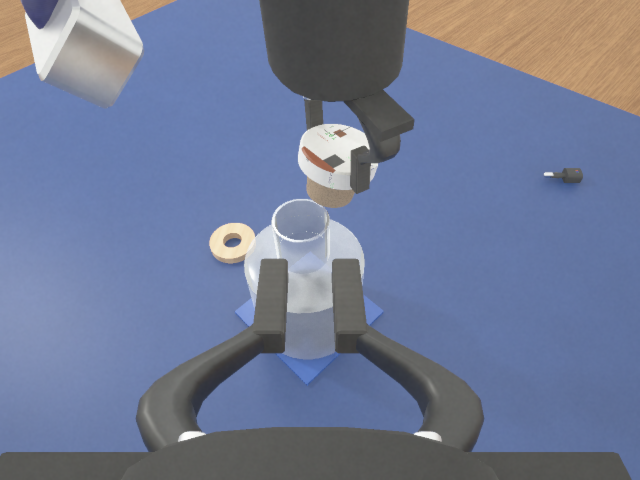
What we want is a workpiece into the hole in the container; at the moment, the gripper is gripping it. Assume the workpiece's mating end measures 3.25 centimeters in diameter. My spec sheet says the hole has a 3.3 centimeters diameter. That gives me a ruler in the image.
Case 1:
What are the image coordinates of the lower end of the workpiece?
x=329, y=191

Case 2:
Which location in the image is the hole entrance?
x=300, y=219

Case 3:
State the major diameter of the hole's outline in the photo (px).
53 px

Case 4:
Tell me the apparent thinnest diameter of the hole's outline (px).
39 px

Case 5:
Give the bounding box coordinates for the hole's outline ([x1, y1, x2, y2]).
[274, 200, 326, 239]

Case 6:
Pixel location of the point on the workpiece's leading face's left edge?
x=306, y=189

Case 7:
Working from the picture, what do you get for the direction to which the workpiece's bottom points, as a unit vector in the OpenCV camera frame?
[-0.15, 0.65, 0.74]

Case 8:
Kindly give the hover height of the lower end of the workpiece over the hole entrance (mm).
14.3 mm

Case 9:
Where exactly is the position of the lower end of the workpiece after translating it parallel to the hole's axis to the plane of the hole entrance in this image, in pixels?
x=329, y=207

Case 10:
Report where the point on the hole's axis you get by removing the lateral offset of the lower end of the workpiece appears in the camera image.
x=299, y=203

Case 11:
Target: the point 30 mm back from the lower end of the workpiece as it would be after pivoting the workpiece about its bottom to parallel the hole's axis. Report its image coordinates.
x=329, y=153

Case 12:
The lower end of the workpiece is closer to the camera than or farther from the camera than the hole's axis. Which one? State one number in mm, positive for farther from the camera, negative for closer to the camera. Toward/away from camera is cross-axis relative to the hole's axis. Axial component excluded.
9.3

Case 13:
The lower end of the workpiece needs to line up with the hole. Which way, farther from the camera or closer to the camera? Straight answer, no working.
Closer

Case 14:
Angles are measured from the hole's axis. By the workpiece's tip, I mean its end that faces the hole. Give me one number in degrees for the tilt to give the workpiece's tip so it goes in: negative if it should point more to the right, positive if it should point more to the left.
-11°

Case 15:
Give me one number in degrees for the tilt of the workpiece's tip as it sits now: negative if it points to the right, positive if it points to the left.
+11°

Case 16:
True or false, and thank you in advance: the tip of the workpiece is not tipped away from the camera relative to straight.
True
